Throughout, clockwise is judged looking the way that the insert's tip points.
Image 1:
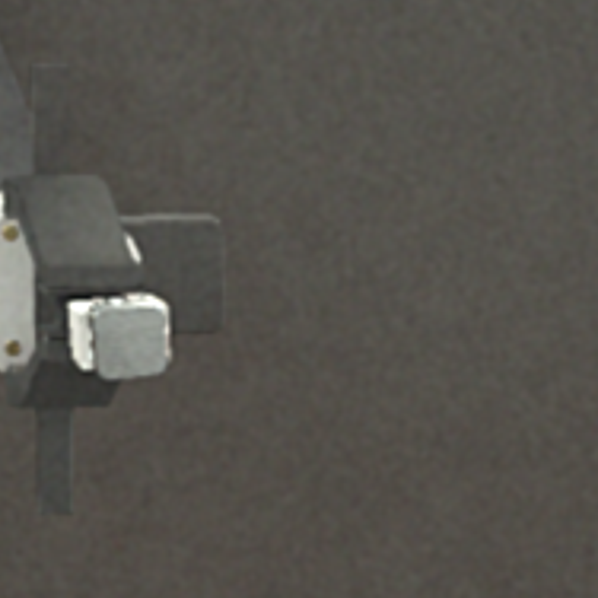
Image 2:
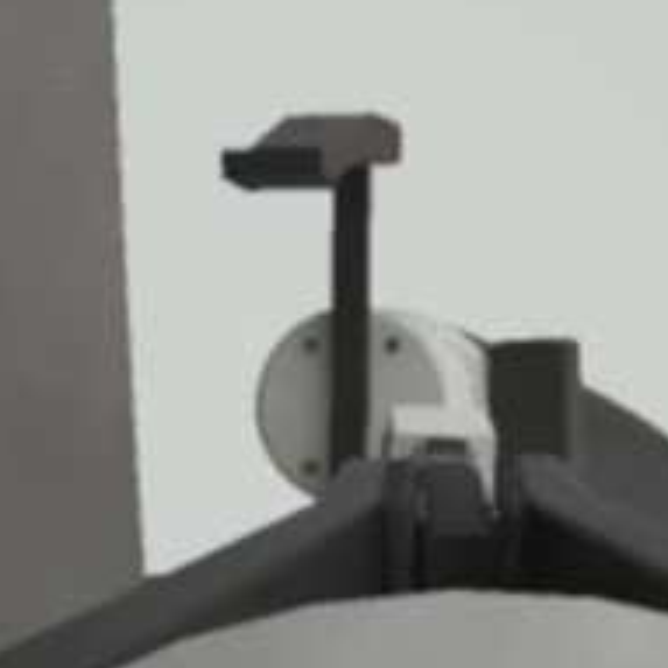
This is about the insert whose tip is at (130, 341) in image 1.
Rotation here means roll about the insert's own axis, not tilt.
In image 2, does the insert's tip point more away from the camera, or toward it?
away
